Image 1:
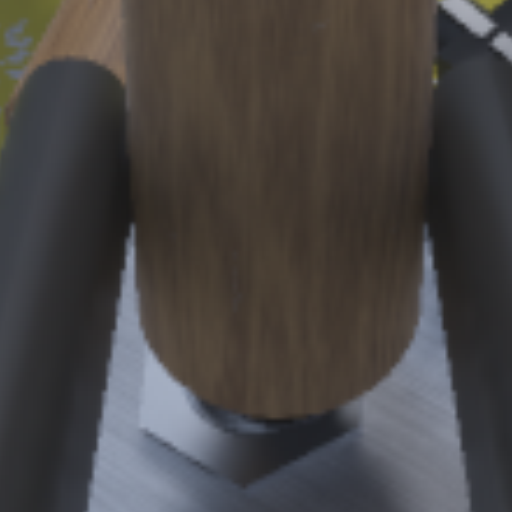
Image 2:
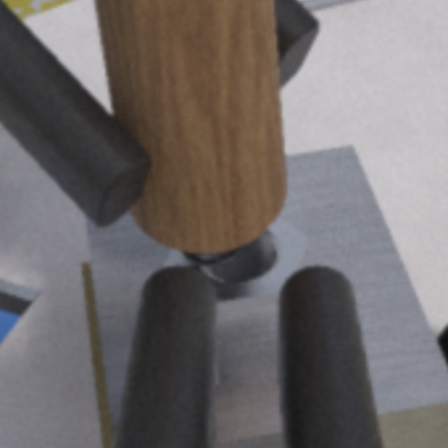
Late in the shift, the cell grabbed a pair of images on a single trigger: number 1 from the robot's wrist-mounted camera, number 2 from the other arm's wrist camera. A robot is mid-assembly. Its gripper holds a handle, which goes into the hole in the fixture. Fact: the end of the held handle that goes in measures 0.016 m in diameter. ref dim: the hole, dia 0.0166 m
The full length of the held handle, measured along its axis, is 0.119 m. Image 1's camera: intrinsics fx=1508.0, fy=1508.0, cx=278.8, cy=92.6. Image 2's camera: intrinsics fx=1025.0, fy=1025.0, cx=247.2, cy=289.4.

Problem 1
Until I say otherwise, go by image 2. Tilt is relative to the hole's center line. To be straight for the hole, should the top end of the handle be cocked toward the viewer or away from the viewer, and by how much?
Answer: Away from the viewer, 11°
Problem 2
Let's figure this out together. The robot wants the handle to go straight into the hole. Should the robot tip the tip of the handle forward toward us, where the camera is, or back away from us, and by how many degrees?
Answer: Forward toward us, 11 degrees.
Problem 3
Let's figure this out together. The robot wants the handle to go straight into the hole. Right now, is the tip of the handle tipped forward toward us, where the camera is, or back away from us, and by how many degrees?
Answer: Back away from us, 11 degrees.
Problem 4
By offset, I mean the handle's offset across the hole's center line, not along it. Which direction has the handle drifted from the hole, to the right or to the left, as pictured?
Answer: It has drifted to the left.
